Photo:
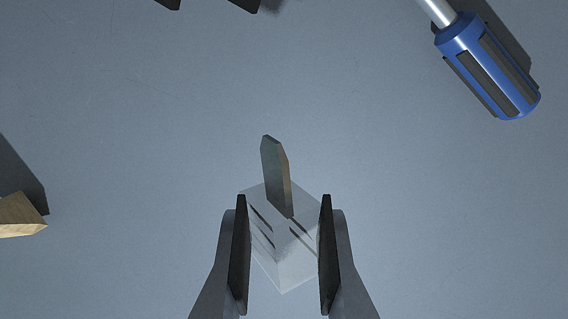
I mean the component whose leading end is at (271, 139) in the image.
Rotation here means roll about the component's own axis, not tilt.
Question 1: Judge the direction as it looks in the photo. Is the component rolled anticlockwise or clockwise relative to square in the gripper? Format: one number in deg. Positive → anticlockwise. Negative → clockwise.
+31
